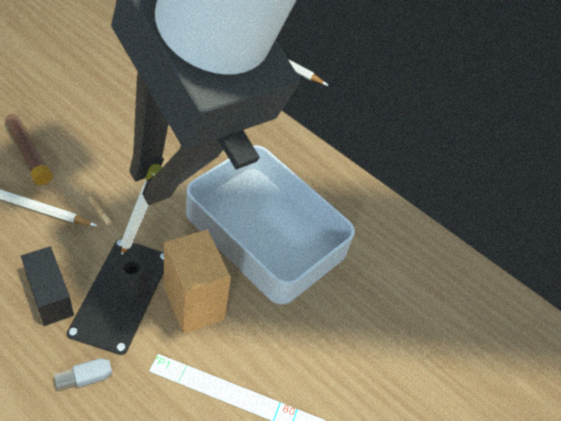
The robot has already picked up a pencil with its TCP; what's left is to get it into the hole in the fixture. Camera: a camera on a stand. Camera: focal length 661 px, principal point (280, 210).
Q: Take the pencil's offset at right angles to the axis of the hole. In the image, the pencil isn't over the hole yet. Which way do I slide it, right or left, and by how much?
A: Right, 7.0 mm

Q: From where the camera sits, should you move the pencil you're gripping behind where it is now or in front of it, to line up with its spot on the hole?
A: In front

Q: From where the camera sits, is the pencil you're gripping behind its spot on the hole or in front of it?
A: Behind

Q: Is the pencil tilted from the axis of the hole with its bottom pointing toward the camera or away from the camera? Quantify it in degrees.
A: away, 11.5°
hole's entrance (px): (131, 267)
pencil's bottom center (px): (122, 253)
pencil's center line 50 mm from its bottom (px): (132, 229)
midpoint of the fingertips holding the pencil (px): (150, 183)
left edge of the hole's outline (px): (123, 267)
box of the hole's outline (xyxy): [123, 260, 140, 273]
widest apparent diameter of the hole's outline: 16 px
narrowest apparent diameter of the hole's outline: 13 px
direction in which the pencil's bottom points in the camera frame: [-0.36, 0.44, 0.82]
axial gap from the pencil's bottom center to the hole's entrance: 2.7 mm
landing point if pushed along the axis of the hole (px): (122, 255)
